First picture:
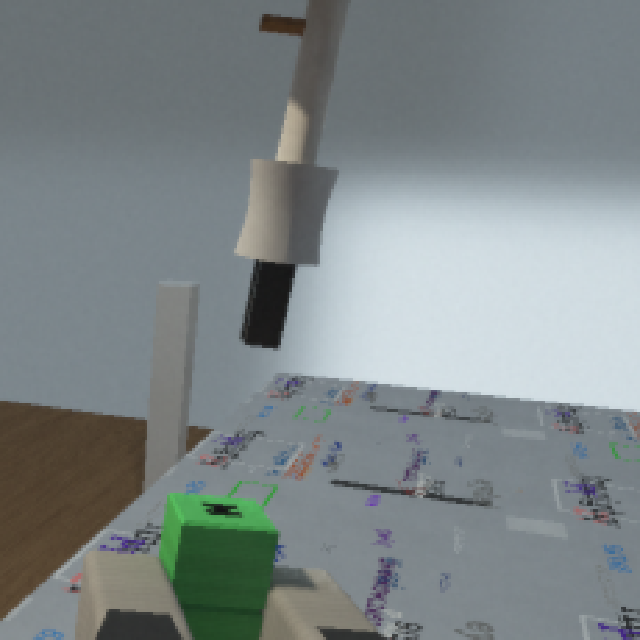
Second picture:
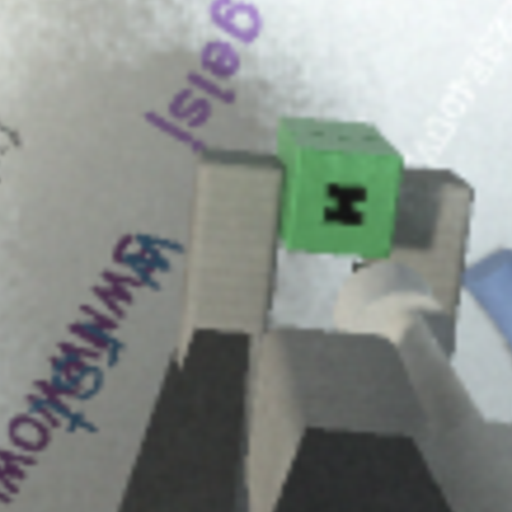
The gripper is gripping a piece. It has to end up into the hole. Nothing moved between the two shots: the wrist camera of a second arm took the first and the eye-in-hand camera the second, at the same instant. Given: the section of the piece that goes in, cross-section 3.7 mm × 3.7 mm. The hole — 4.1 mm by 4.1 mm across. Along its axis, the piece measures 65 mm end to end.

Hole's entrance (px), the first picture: (221, 509)
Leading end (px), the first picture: (259, 344)
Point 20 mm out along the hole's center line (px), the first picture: (251, 340)
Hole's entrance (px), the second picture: (345, 204)
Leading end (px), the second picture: (368, 282)
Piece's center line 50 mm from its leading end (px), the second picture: (488, 503)
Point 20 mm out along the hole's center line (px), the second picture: (371, 248)
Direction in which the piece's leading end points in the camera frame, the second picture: [0.00, -0.27, 0.96]
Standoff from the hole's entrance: 20.1 mm
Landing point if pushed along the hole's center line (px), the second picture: (342, 234)
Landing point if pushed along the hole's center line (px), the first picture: (228, 518)
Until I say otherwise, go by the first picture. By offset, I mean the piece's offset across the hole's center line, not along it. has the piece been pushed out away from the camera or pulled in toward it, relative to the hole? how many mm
pulled in toward the camera, 3.2 mm
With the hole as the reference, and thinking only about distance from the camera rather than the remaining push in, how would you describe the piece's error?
Closer to the camera than the target
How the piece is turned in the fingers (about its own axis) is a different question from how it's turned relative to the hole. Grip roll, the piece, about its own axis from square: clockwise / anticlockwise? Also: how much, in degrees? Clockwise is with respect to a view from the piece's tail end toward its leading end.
Can't tell exactly from this view: somewhere between 27° clockwise and 6° anticlockwise. A closer look or another angle would help.
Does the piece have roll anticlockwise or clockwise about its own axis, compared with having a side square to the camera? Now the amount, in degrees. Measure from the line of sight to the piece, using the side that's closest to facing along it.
Unclear from this view: probably between 12° clockwise and 25° anticlockwise. I'd look again from closer, or from another side.
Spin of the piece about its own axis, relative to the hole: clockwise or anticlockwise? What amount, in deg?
Can't tell exactly from this view: probably between 31° clockwise and 1° anticlockwise. A closer look or another angle would help.
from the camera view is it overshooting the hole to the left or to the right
to the right
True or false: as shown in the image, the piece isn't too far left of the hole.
True
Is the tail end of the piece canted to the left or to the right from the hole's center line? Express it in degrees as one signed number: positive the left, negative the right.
-1
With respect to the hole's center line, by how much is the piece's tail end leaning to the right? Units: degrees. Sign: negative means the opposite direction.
+1
